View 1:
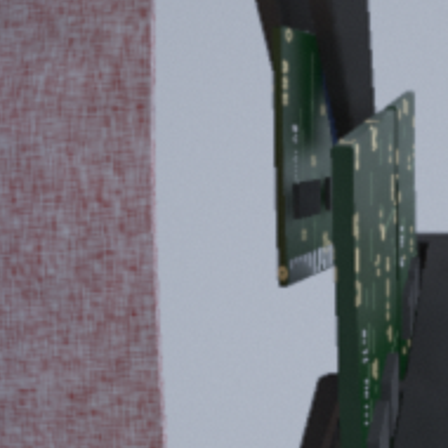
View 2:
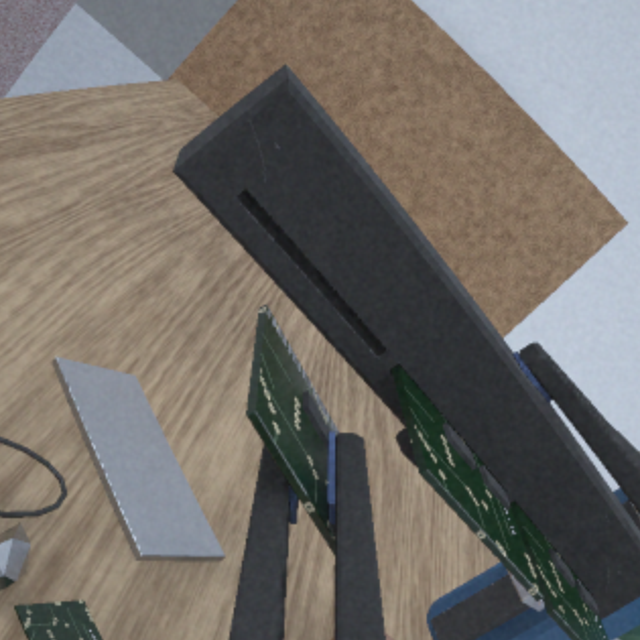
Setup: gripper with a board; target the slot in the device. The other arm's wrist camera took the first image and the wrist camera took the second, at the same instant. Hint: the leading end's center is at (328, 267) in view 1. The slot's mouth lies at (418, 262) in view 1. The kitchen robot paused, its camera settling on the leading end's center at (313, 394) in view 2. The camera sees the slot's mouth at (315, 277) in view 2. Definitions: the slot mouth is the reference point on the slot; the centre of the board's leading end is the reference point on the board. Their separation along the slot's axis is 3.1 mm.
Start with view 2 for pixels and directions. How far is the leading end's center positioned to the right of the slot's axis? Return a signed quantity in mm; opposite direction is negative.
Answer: -3.1

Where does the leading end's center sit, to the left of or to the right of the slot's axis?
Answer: Left

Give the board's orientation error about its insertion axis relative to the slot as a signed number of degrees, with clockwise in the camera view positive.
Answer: 12°

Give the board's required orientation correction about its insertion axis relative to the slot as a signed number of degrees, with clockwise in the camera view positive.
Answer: -12°

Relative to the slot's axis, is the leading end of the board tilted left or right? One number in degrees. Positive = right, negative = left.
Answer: 2

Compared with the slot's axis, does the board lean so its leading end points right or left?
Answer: Right

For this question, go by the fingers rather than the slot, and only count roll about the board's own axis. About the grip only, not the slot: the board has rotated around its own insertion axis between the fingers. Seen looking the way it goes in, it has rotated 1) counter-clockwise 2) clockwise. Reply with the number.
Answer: 1

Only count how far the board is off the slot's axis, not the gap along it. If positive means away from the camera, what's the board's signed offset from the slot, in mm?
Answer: +22.6 mm

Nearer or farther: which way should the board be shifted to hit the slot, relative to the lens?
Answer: Nearer

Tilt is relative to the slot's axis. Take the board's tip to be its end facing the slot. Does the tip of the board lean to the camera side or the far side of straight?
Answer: It leans to the far side, by 3°.

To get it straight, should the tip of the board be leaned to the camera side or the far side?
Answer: Lean it 3° to the camera side.
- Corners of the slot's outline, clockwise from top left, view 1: (417, 241), (428, 241), (419, 289), (406, 289)
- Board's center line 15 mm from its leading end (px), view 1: (326, 179)
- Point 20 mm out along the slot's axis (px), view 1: (417, 156)
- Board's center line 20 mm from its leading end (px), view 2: (314, 450)
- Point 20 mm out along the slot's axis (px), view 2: (322, 328)
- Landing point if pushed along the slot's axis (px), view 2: (312, 385)
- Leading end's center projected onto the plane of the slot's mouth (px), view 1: (329, 285)
